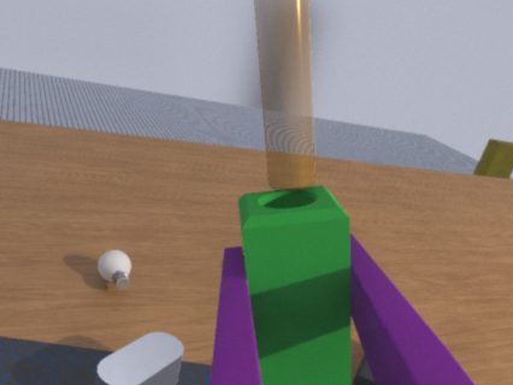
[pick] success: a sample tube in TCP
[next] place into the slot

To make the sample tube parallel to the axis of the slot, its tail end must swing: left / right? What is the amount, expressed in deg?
0.0°
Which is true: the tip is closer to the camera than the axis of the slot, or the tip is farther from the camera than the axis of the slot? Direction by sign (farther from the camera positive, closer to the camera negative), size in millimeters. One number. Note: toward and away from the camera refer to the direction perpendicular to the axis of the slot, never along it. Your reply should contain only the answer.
9.9
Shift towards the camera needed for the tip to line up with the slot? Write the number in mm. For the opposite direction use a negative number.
9.9
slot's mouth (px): x=287, y=198
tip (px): x=292, y=184
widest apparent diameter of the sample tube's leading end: 43 px
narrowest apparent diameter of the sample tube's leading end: 12 px
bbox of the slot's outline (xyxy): [260, 190, 315, 207]
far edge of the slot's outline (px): x=287, y=191
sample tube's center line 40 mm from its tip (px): x=283, y=36
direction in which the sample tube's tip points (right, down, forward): [0.09, 0.91, 0.41]
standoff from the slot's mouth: 1.2 mm
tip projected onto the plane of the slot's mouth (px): x=292, y=188
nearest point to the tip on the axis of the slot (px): x=287, y=194
